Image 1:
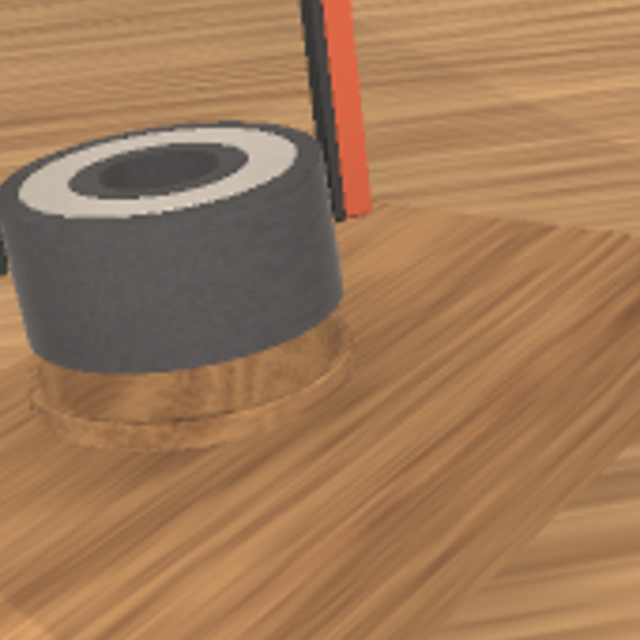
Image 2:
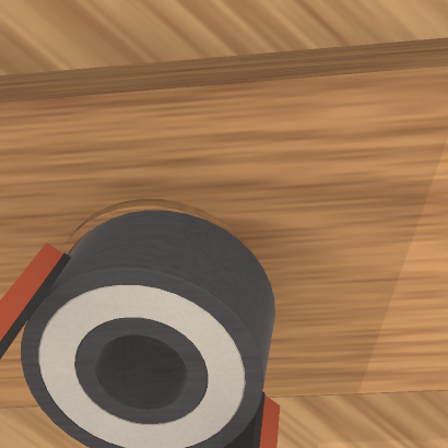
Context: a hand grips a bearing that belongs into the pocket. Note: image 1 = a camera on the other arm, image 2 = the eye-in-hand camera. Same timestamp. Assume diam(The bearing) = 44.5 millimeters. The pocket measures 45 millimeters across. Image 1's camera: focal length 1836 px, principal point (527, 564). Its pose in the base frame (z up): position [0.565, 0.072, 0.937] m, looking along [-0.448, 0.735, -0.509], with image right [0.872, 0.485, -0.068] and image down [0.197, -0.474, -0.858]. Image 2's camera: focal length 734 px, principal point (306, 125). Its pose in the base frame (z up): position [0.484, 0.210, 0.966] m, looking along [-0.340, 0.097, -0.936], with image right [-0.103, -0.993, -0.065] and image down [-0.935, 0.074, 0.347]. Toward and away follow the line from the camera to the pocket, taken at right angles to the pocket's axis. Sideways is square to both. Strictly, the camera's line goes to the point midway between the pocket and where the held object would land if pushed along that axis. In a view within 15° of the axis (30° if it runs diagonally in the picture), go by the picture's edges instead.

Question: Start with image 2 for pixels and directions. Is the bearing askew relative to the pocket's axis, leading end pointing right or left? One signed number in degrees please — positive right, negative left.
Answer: -1
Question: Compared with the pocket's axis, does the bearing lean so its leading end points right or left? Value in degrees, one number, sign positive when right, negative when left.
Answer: -1
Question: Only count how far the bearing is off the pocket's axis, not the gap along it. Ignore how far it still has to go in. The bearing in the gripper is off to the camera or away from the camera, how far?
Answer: To the camera, 8.5 mm.
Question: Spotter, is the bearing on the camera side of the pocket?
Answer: Yes
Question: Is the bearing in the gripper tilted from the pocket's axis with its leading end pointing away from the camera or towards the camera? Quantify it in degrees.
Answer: towards, 2°
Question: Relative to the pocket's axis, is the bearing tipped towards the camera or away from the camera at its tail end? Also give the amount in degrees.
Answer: away, 2°
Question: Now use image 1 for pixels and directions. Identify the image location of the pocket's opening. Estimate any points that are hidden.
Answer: (190, 352)
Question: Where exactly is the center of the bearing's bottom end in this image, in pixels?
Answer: (186, 309)
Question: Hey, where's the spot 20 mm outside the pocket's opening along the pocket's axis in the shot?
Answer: (167, 223)
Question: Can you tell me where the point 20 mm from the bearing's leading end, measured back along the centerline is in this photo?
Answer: (159, 171)
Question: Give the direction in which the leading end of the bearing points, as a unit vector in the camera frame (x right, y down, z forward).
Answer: [0.10, 0.87, 0.49]
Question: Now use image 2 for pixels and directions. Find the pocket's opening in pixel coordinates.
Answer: (156, 303)
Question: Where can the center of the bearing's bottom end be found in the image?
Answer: (167, 305)
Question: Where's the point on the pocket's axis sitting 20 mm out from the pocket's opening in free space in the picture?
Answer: (131, 362)
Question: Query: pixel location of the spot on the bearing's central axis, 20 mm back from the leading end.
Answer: (141, 372)
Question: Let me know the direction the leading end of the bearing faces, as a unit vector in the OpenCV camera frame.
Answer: [0.06, -0.38, 0.92]
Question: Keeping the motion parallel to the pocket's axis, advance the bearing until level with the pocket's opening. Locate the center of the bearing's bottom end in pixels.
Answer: (179, 278)
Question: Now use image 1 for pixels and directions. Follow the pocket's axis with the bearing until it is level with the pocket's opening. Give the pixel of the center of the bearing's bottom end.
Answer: (198, 375)
